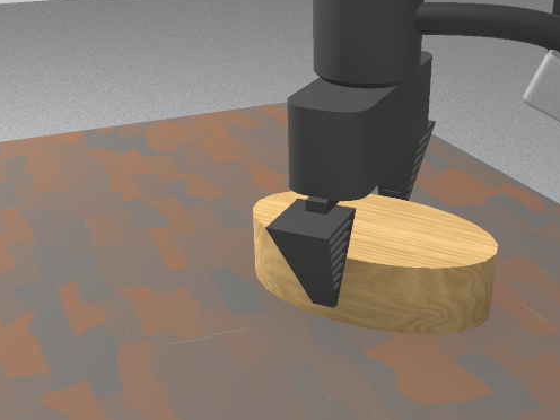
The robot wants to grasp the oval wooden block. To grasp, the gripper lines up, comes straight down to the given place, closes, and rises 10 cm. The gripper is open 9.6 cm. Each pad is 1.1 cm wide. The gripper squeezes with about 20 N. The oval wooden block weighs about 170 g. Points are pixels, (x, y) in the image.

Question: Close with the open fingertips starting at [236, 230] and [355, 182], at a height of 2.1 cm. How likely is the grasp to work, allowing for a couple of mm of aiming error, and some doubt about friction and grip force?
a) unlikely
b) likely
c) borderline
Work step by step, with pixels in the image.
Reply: Way in: clear.
The fingers overlap it by 1.6 cm from their tips.
They only catch its edge, so the first finger pushes it aside.
Answer: a
